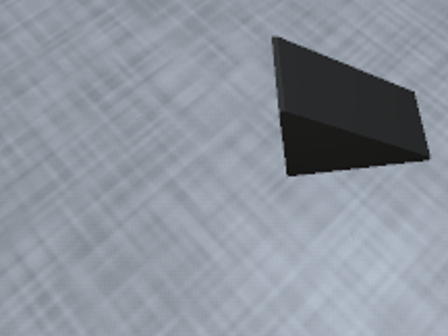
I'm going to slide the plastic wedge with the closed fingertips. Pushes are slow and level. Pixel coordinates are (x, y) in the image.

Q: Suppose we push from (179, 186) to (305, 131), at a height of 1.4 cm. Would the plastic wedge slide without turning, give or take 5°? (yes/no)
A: yes
